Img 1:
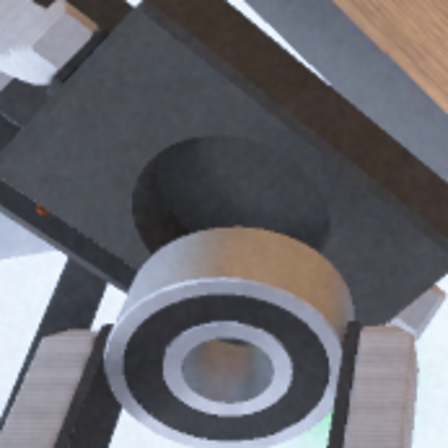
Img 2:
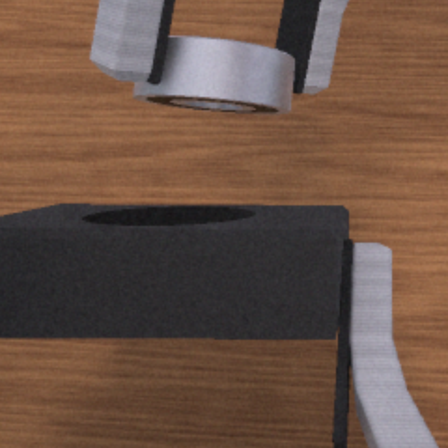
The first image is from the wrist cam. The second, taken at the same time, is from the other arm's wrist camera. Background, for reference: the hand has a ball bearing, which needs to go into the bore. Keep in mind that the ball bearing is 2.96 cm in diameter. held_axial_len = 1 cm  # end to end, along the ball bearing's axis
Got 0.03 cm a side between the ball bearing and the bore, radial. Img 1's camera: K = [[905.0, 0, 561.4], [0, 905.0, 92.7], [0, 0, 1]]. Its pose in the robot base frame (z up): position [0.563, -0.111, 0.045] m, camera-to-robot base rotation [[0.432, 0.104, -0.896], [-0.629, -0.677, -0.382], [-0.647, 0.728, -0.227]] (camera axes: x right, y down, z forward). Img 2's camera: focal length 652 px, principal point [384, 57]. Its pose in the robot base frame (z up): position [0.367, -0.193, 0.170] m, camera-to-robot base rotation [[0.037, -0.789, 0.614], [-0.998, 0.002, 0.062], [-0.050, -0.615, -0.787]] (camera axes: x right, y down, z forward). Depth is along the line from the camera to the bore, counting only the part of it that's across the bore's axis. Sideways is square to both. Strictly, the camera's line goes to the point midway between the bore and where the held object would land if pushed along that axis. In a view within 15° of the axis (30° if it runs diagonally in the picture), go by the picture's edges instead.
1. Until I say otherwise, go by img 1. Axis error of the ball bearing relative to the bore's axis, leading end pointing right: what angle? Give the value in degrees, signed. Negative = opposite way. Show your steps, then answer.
Leading end at [243, 315]
10 mm back along its center line: [229, 368]
If it were straight, that would be at [221, 368]
The difference has a component of 6.5 px right
At about 8.08 px/mm, that's 6.5 / 8.08 = 0.8 mm
Its rear end leans asin(0.8 / 10) = 5° that way, so its leading end points left
Answer: -5

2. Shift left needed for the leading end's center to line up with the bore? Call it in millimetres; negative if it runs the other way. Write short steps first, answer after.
Leading end at [243, 315], bore at [232, 219]
Gap along the axis ≈ 20.3 mm
Pushed straight in, it lands at [278, 227]
Its miss has a component of 45.7 px right
Scale that way ≈ 6.61 px/mm
Offset = 45.7 / 6.61 = 6.9 mm
Answer: 6.9

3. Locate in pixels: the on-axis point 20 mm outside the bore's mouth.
[190, 305]

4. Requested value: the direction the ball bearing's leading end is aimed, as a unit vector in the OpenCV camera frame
[-0.13, -0.47, 0.88]

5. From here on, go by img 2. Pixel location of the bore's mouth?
[171, 214]

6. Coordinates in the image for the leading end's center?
[213, 105]

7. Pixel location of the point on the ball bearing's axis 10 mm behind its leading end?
[219, 54]

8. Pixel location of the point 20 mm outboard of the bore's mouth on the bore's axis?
[176, 105]

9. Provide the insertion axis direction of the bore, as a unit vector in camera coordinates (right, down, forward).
[-0.01, 0.99, -0.12]

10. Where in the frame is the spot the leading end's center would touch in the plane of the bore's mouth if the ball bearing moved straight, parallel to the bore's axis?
[209, 212]

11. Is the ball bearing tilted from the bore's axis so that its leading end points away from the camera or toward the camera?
Toward

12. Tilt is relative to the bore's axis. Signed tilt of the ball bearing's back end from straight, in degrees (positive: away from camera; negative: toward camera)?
+2°
